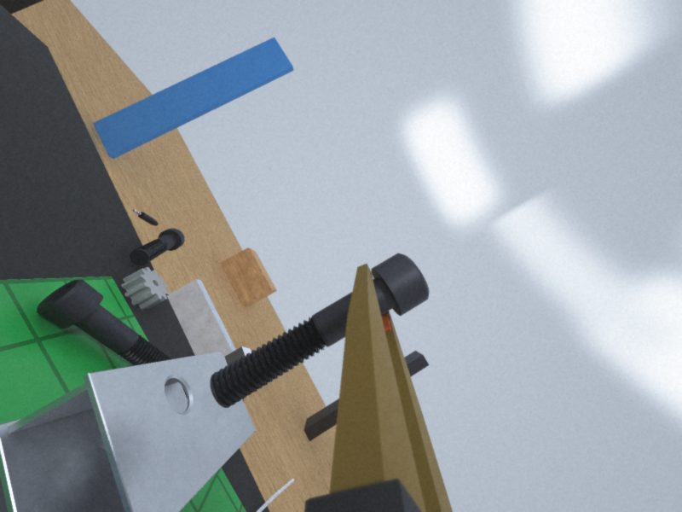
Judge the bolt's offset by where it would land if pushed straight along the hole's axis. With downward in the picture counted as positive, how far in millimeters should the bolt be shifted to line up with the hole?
-10 mm

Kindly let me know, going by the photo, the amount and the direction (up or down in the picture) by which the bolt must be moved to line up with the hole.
Up, 10 mm

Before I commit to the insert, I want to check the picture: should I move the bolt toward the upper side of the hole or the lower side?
Move it toward the upper side in the picture.

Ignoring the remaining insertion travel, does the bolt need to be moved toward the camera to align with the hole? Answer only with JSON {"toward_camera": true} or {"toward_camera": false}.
{"toward_camera": false}

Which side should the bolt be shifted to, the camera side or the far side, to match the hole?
The far side, 16 mm.

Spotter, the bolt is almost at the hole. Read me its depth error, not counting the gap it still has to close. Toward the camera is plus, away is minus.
+16 mm
